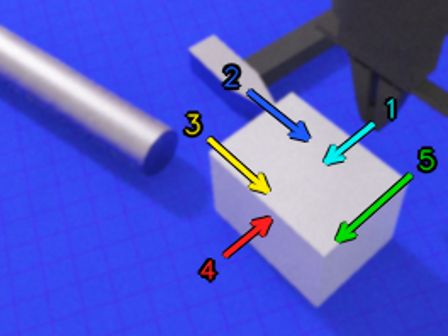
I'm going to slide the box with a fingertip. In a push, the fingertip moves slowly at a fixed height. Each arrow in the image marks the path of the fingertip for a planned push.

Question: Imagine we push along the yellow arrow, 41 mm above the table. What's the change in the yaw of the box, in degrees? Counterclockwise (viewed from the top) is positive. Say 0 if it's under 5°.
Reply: 17
